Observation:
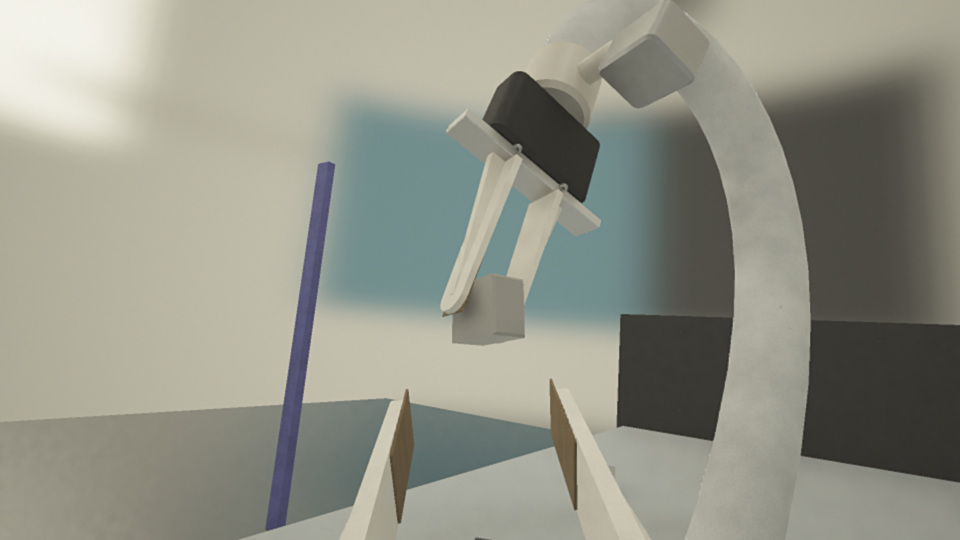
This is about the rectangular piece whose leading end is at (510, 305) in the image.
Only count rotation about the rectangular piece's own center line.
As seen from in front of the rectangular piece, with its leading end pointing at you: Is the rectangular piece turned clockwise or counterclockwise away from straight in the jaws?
Counterclockwise
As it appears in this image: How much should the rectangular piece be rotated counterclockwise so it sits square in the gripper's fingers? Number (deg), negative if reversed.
-22
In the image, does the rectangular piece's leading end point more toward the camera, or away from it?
Toward
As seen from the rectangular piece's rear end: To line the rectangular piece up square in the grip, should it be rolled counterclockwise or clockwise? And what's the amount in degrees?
22° counterclockwise
